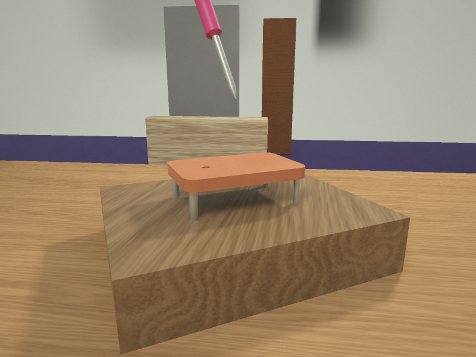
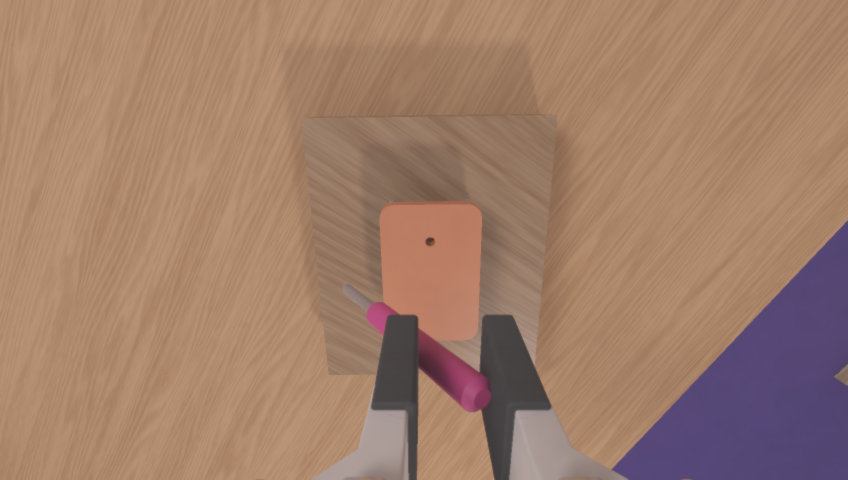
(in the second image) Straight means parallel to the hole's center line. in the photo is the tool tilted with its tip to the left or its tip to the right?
left
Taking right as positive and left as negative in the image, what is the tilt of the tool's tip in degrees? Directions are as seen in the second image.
-27°
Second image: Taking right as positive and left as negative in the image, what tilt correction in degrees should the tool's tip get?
27°
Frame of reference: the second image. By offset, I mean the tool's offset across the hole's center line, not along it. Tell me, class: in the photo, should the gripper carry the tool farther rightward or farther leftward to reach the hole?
It should carry it farther rightward.
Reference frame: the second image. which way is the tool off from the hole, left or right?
left
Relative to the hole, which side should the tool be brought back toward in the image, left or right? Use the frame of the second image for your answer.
Right
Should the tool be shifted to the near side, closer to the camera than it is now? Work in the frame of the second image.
Yes
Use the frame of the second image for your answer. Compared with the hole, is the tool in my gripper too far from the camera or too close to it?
It's too far from the camera.
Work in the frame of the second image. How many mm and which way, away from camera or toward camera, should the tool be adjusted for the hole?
13.4 mm toward the camera.
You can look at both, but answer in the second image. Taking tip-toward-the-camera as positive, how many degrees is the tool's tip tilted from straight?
-15 degrees
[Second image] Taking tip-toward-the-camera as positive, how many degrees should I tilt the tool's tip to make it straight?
15 degrees
